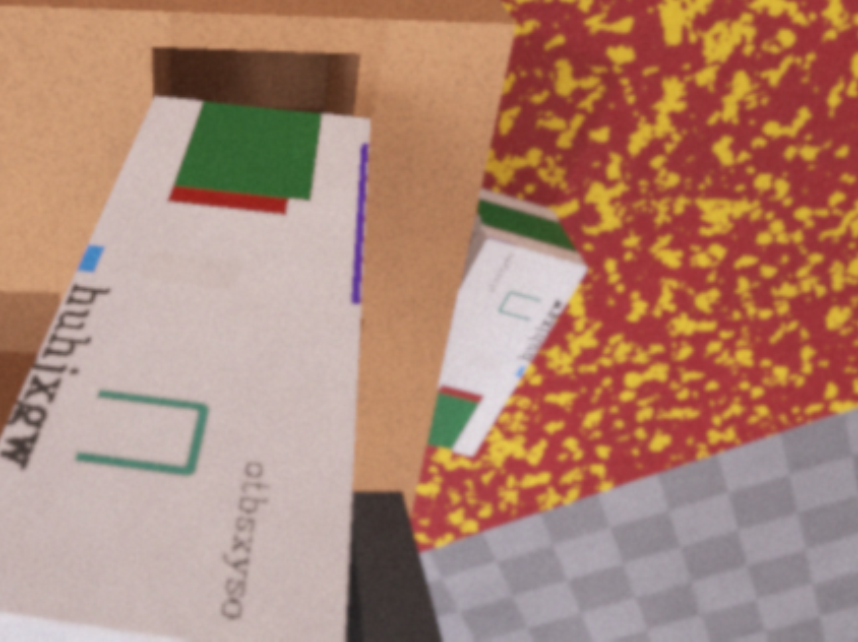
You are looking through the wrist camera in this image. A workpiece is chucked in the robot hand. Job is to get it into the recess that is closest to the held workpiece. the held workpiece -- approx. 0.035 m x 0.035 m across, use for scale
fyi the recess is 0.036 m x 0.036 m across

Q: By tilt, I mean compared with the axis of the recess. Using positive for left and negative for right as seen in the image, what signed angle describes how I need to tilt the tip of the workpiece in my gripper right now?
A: 8°
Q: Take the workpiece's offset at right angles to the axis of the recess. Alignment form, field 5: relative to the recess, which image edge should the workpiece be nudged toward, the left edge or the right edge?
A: Left edge
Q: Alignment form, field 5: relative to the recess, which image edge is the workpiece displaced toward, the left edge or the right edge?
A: Right edge
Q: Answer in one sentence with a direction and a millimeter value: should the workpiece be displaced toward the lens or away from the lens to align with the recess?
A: It should be displaced 3.3 mm toward the lens.
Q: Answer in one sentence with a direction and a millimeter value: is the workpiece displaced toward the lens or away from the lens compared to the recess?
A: It is displaced 3.3 mm away from the lens.
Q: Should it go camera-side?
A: Yes.
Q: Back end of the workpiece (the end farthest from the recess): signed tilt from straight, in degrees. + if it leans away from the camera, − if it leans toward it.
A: 2°
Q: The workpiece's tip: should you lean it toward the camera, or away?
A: away
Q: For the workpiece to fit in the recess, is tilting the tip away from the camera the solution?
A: Yes
